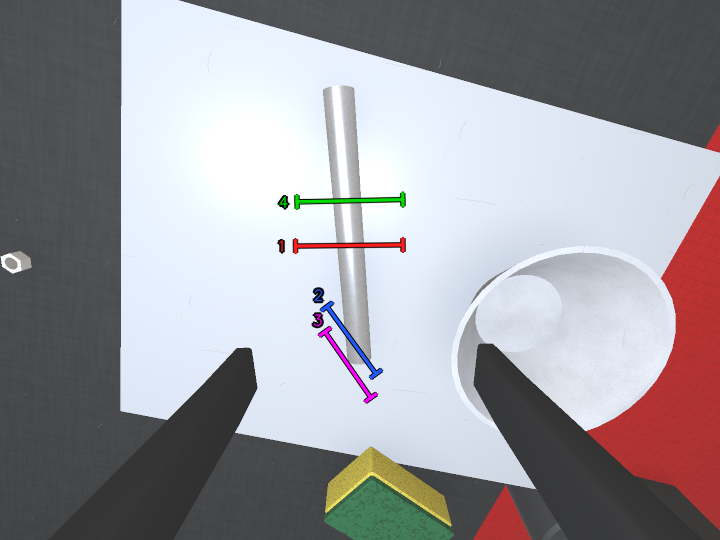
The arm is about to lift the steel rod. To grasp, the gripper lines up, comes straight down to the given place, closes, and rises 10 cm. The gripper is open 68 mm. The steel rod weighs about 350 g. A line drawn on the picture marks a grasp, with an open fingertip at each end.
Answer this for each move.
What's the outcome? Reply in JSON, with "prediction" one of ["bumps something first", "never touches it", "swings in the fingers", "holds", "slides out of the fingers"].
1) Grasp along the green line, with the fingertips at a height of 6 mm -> {"prediction": "holds"}
